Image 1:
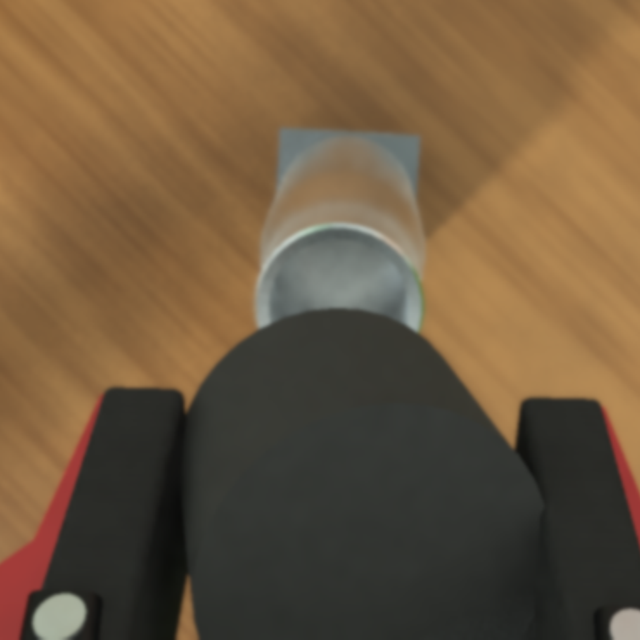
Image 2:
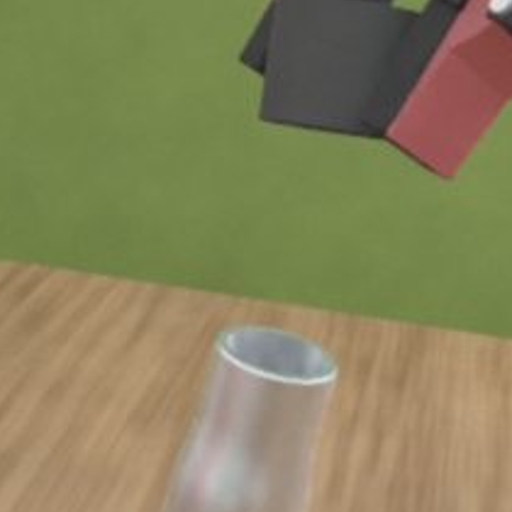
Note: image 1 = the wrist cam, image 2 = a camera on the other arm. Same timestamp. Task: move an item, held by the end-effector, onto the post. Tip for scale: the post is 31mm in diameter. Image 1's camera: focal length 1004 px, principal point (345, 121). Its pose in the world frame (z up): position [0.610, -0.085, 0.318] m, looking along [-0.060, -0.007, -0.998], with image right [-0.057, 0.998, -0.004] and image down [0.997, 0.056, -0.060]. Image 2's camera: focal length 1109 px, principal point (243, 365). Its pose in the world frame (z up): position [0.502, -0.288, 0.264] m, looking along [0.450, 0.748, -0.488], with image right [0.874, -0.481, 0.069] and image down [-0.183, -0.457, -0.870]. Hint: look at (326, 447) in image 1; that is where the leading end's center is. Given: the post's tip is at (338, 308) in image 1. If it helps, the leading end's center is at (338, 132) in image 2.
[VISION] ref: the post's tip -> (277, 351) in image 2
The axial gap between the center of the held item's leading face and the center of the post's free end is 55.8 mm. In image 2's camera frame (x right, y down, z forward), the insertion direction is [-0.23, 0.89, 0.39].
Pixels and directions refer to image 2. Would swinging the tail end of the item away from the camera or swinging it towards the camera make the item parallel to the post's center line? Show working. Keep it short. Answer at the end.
If it were straight, the item would be seen about 79° from end-on
It's seen about 91° from end-on
Its tail end leans 91 - 79 = 12° away from the camera, so its leading end points towards the camera
Answer: towards

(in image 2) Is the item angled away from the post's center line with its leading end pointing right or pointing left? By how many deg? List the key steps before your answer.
Leading end at (338, 132)
20 mm back along its center line: (353, 41)
If it were straight, that would be at (362, 43)
The difference has a component of 9.7 px left
At about 4.52 px/mm, that's 9.7 / 4.52 = 2.1 mm
Its tail end leans asin(2.1 / 20) = 6° that way, so its leading end points right
Answer: right, 6 deg

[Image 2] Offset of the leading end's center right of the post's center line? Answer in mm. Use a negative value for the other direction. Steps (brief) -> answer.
Leading end at (338, 132), post at (277, 351)
Gap along the axis ≈ 55.8 mm
Pushed straight on, it lands at (278, 352)
Its miss has a component of 0.9 px right
Scale that way ≈ 4.06 px/mm
Offset = 0.9 / 4.06 = 0.2 mm
Answer: 0.2
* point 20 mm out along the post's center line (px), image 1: (336, 346)
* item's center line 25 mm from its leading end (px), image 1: (374, 567)
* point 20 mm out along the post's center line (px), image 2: (297, 277)
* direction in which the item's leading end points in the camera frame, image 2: [-0.15, 0.97, 0.19]
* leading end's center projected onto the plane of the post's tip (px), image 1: (336, 308)
